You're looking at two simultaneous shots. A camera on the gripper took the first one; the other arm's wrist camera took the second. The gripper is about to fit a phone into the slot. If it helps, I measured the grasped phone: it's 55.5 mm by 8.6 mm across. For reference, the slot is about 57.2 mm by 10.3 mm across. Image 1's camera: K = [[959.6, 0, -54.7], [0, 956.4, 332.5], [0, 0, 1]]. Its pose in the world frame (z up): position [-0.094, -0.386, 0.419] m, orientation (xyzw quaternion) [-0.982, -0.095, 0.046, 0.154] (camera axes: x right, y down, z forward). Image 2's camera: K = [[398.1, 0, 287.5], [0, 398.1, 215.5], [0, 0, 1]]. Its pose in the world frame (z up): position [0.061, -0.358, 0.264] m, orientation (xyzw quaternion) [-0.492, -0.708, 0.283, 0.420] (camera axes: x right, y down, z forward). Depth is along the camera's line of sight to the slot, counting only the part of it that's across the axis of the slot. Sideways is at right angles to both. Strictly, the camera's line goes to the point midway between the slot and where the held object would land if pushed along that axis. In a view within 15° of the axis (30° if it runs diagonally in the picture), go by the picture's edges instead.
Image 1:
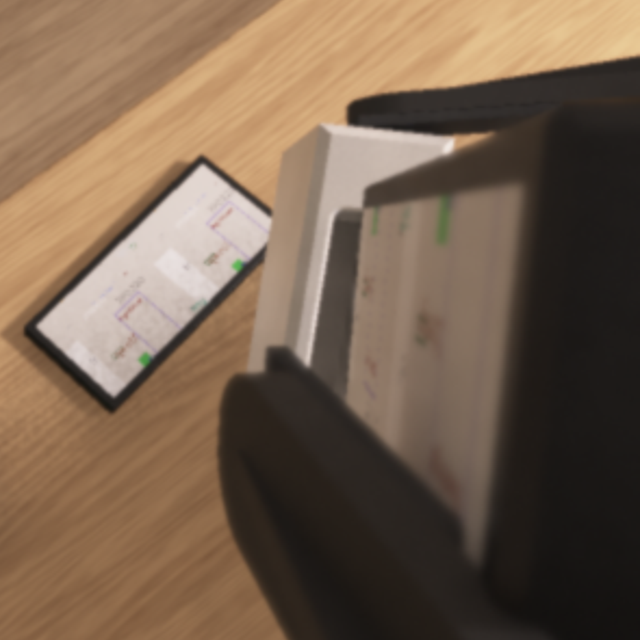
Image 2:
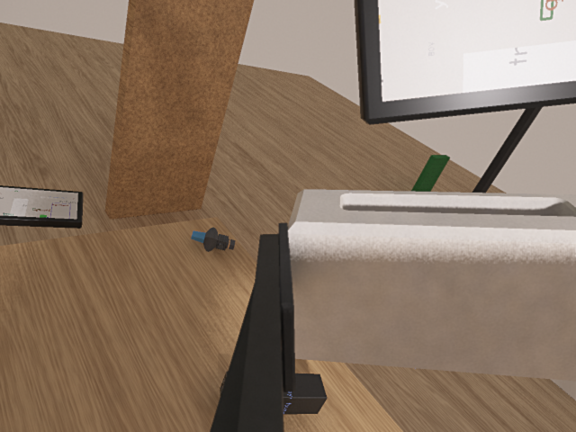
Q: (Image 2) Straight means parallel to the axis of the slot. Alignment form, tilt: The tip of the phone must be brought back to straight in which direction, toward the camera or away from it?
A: The tip must be brought back 7° away from the camera.

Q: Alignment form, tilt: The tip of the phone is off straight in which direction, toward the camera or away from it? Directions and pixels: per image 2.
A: The tip is off straight by 7° toward the camera.
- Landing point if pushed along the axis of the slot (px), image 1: (342, 337)
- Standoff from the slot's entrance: 23.7 mm
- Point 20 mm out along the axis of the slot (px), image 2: (465, 127)
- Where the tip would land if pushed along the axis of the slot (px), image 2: (465, 204)
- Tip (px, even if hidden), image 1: (375, 343)
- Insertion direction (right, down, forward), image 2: [0.03, 0.90, 0.43]
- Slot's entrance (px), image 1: (338, 352)

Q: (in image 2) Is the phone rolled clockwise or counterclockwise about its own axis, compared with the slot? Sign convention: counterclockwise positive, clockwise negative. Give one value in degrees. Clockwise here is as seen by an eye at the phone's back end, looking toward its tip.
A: 5
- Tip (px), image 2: (481, 112)
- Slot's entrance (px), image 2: (453, 203)

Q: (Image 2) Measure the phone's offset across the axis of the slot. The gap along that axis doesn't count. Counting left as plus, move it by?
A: 3.0 mm

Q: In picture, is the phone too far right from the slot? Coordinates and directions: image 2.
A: Yes

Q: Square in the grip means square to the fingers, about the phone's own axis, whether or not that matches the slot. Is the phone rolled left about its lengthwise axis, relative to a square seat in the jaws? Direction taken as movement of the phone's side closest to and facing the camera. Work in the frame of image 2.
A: Yes

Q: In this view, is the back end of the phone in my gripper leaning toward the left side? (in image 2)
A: Yes

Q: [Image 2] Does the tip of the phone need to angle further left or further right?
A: Further left
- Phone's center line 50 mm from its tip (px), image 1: (413, 389)
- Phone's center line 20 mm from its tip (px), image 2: (484, 19)
